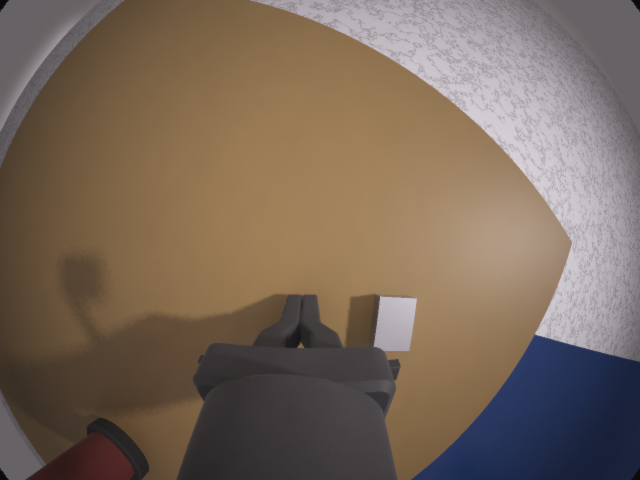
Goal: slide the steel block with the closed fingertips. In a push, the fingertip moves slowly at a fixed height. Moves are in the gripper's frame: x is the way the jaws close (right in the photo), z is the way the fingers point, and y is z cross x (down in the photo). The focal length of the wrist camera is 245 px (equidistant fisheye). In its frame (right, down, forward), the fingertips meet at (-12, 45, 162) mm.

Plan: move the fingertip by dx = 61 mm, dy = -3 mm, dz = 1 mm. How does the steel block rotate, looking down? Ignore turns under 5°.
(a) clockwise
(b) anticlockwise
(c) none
a

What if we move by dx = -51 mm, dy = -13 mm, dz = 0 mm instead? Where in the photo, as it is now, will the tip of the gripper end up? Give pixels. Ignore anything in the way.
(228, 288)

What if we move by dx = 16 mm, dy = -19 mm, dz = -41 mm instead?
(329, 320)

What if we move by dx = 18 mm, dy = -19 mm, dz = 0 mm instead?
(330, 282)
